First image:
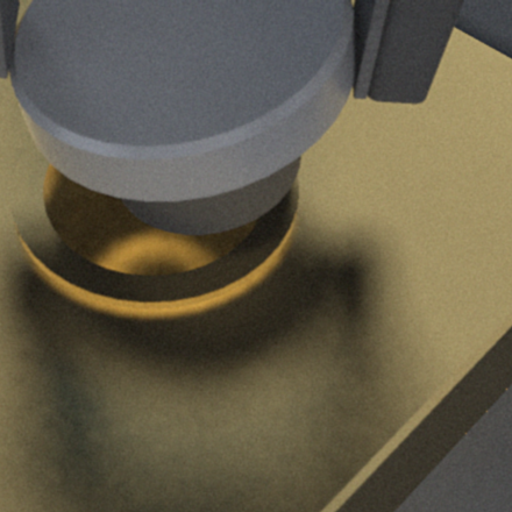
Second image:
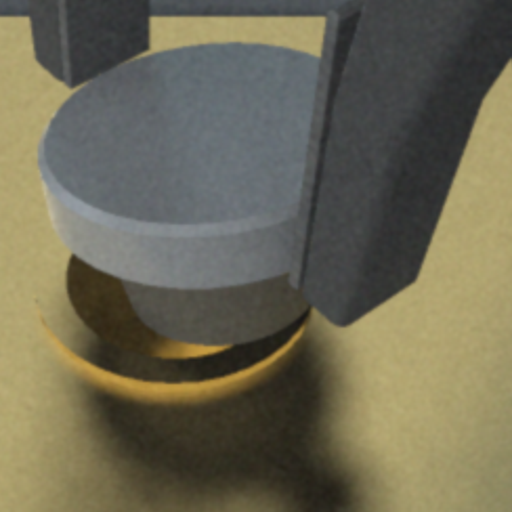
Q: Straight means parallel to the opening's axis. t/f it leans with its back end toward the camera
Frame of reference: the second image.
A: false

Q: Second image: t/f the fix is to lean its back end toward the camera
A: true

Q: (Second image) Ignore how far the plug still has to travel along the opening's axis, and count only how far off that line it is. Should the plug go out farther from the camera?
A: Yes

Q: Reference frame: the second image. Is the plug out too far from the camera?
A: No

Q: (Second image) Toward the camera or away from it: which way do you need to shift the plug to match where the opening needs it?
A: Away

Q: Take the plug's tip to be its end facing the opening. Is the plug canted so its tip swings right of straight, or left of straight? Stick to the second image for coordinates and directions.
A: Right

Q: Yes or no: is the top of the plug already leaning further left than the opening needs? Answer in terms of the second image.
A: yes

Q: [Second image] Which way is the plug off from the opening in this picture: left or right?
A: right

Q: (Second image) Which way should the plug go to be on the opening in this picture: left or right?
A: left
